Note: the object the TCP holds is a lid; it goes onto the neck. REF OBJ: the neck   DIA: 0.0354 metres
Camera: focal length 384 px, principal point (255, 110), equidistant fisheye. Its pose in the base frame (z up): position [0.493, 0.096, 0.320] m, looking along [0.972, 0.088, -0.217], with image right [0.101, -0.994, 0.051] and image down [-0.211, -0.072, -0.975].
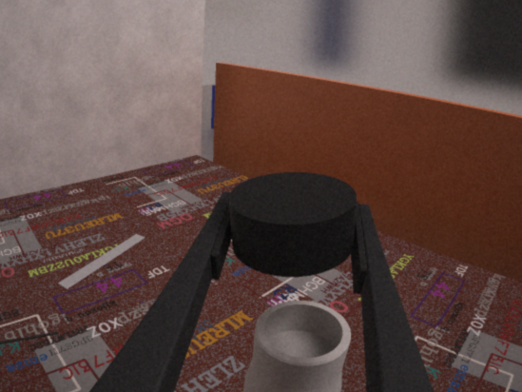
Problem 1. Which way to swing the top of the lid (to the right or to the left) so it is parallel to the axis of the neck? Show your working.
Leading end at (292, 242)
10 mm back along its center line: (292, 216)
If it were straight, that would be at (295, 217)
The difference has a component of 2.8 px to the left
At about 3.04 px/mm, that's 2.8 / 3.04 = 0.9 mm
Its top leans asin(0.9 / 10) = 5° that way, so its leading end points to the right
So: right

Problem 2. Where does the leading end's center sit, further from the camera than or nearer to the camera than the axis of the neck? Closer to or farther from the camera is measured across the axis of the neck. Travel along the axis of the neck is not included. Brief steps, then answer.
Leading end at (292, 242), neck at (303, 329)
Gap along the axis ≈ 33.4 mm
Pushed straight on, it lands at (284, 314)
Its miss has a component of 12.9 px further from the camera
Scale that way ≈ 1.77 px/mm
Offset = 12.9 / 1.77 = 7.3 mm
So: further

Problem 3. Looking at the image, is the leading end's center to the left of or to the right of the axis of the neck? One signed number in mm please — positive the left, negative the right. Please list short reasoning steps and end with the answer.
Leading end at (292, 242), neck at (303, 329)
Gap along the axis ≈ 33.4 mm
Pushed straight on, it lands at (284, 314)
Its miss has a component of 21.4 px to the left
Scale that way ≈ 2.68 px/mm
Offset = 21.4 / 2.68 = 8.0 mm
So: 8.0

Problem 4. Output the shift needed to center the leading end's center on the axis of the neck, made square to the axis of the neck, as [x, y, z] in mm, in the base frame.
[-7.9, -7.4, 0.0]

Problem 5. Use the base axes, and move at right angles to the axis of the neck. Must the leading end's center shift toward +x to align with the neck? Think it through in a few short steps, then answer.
Move to the right ≈ 8.0 mm, along [-0.08, -1.00, 0.00]
Move further from the camera ≈ -7.3 mm, along [1.00, -0.08, 0.00]
x: 8.0 × -0.08 + -7.3 × 1.0 = -7.9 mm
So: no

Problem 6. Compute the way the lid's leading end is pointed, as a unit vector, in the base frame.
[-0.01, -0.09, -1.00]

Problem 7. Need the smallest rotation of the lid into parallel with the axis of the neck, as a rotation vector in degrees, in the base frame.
[5, -1, 0]

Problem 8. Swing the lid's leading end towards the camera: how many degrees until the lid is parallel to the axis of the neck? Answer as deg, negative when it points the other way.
0
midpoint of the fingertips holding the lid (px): (294, 208)
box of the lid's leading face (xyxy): [232, 215, 353, 277]
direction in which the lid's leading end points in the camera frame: [0.04, 0.98, 0.20]
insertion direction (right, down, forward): [-0.05, 0.97, 0.22]
